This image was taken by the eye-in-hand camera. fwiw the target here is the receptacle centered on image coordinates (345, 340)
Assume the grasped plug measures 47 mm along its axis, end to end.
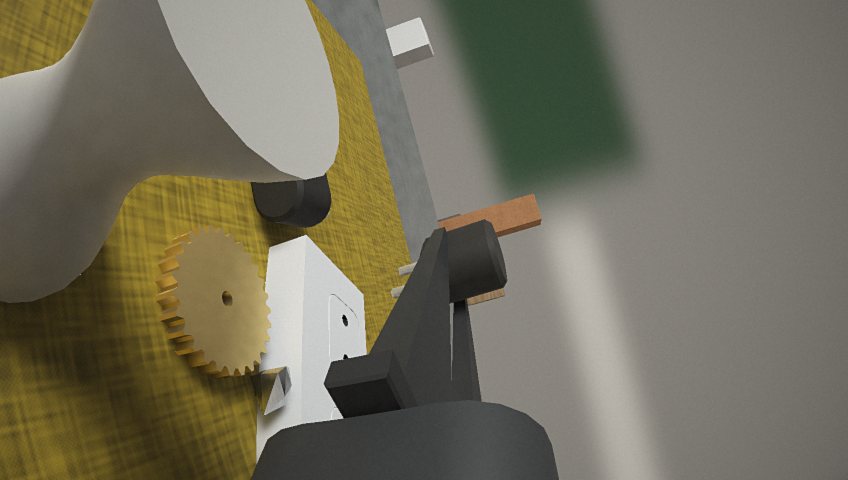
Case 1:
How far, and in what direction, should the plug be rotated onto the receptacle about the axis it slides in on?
31 degrees counterclockwise
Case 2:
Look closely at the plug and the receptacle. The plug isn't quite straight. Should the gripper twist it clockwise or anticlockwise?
anticlockwise
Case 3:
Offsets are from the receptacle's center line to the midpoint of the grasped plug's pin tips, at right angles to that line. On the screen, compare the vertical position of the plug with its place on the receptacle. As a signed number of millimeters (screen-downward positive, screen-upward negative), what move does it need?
+18.8 mm
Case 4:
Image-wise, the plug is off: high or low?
High
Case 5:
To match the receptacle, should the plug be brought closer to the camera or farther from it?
Closer
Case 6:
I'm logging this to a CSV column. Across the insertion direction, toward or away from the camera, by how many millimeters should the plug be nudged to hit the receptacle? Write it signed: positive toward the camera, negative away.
11.1
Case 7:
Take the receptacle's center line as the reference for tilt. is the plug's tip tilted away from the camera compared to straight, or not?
yes
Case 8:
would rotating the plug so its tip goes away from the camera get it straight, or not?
no
